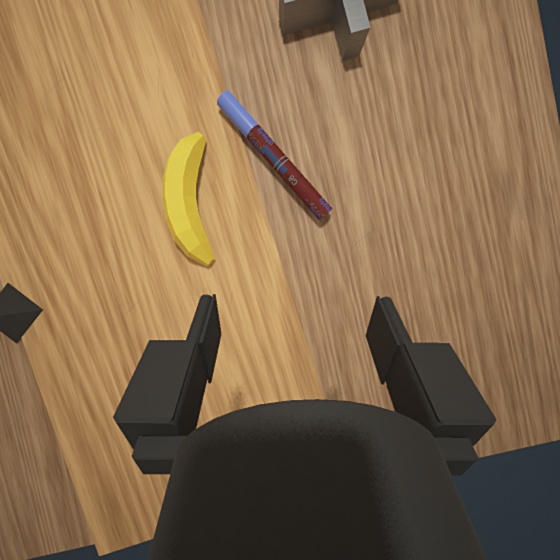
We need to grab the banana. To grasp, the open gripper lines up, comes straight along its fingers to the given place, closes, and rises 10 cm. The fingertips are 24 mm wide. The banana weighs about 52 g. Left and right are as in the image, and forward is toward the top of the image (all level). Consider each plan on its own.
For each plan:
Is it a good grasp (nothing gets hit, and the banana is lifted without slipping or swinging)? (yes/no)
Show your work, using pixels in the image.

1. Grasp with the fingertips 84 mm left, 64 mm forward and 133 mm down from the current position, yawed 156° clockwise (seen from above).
Open fingertips: (156, 234) and (224, 206)
Their height above the table: 16 mm
Way in: clear.
The fingers overlap it by 21 mm from their tips.
Width at the pads: 31 mm
Once gripped, the pads press on it about 5° from head-on.
Weight: about 52 g
Center of mass: (185, 198)
The pads can hold that.
Answer: yes

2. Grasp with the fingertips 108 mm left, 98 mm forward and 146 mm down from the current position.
Open fingertips: (132, 185) and (203, 187)
Their height above the table: 3 mm
Way in: a finger hits the table at (133, 199).
Answer: no

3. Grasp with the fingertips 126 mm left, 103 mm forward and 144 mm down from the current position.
Open fingertips: (111, 179) and (183, 181)
Their height above the table: 5 mm
Way in: a finger hits the banana at (176, 207).
Answer: no

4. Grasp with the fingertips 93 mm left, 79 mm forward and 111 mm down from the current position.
Open fingertips: (129, 197) and (211, 198)
Their height above the table: 39 mm
Way in: clear.
Between the pads: nothing. They close 7 mm short of it.
Answer: no

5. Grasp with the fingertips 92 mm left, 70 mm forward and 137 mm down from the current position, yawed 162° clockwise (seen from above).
Open fingertips: (147, 226) and (218, 204)
Their height above the table: 13 mm
Way in: clear.
The fingers overlap it by 25 mm from their tips.
Width at the pads: 32 mm
Once gripped, the pads press on it about 15° from head-on.
Weight: about 52 g
Center of mass: (185, 198)
The pads can hold that.
Answer: yes
